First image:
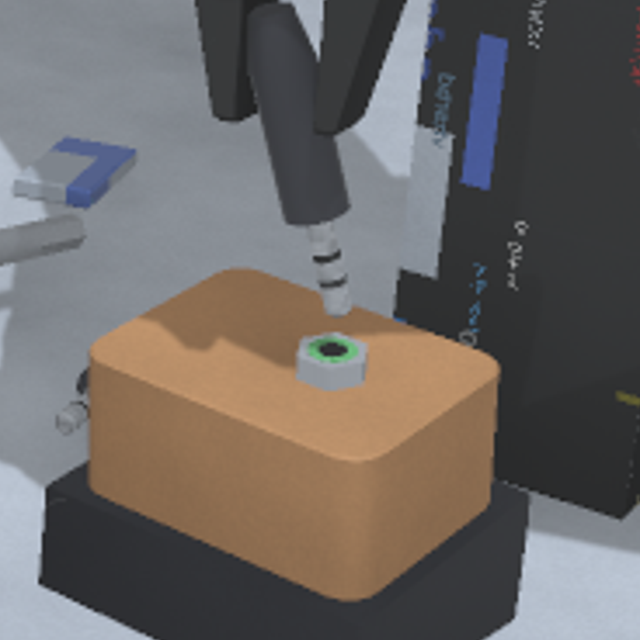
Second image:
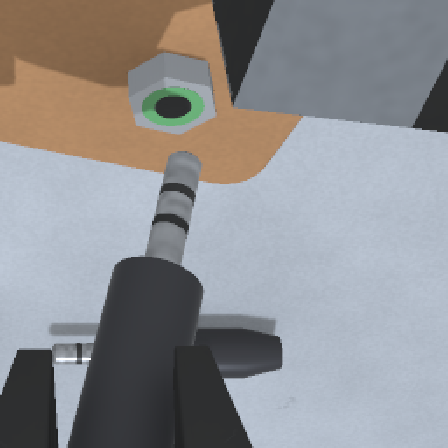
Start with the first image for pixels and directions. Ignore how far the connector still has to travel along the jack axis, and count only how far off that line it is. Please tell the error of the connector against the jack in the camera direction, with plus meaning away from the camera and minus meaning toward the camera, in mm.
-1 mm
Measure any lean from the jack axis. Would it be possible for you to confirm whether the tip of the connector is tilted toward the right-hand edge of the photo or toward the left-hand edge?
It is tilted toward the right-hand edge.
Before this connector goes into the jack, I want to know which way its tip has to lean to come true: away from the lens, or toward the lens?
Away from the lens
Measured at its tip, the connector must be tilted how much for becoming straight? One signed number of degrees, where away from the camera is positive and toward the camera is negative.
+4°
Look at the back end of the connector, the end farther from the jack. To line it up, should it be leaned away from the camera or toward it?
Toward it
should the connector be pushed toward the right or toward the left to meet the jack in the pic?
toward the left
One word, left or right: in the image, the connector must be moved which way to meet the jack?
left
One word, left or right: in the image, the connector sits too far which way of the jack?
right
